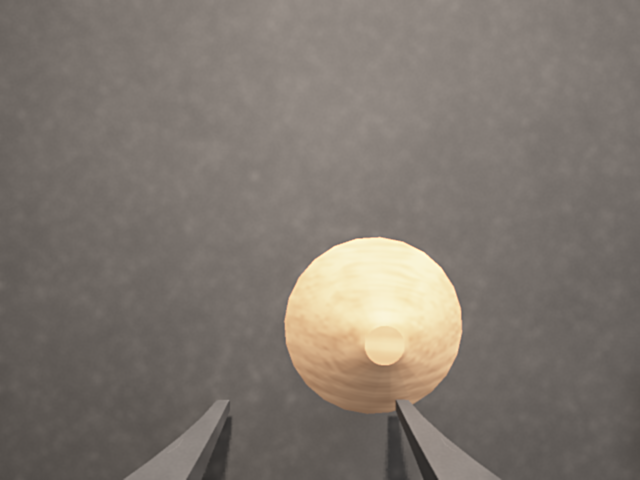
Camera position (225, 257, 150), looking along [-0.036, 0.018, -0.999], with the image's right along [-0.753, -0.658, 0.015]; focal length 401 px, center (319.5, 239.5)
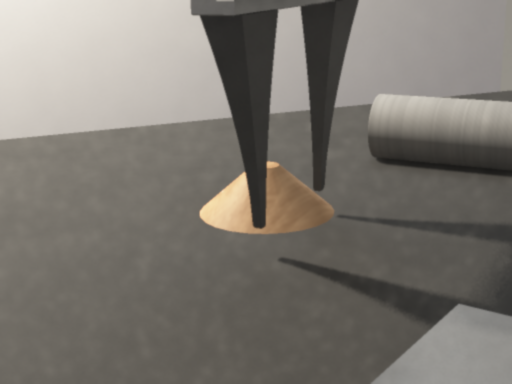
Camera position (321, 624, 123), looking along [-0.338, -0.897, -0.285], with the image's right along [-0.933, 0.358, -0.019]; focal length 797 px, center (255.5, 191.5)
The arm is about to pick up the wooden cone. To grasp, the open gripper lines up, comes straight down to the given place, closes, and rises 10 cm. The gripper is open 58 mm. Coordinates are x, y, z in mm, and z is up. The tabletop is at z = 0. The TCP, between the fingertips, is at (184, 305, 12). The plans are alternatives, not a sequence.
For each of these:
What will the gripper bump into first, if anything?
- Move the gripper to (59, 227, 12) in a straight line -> The rod
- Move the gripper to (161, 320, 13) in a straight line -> Nothing
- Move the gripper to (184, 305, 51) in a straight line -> Nothing
